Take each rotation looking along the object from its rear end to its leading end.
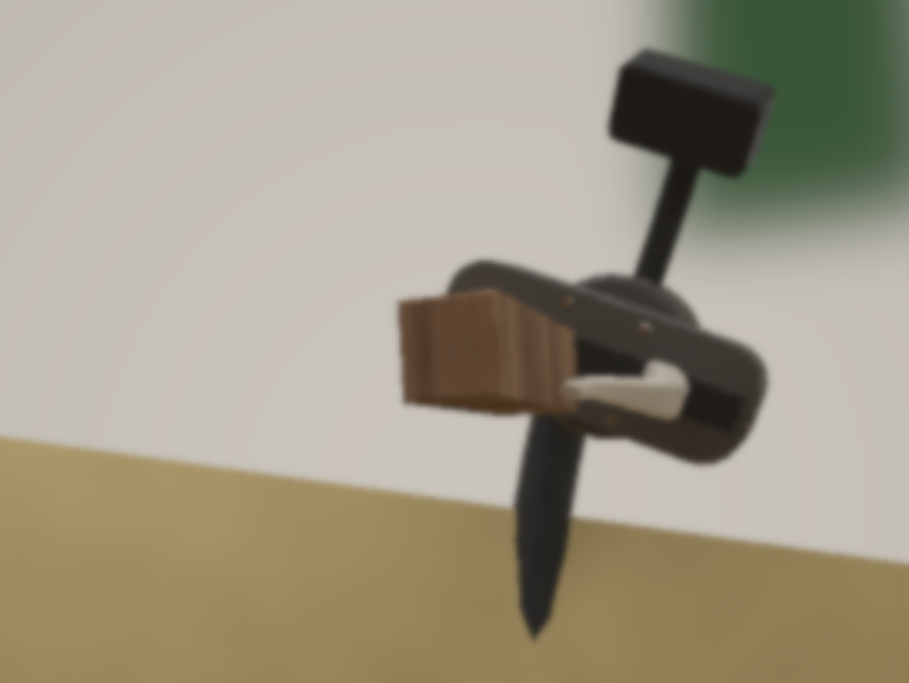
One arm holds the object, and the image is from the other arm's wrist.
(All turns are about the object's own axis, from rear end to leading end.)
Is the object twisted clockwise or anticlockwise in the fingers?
clockwise
